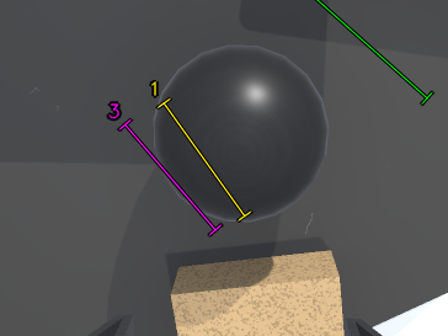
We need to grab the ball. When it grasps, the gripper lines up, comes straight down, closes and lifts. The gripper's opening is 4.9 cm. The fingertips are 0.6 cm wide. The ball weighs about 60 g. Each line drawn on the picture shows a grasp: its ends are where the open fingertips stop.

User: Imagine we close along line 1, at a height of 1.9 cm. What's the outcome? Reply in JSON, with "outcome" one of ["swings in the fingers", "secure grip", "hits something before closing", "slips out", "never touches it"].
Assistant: {"outcome": "hits something before closing"}
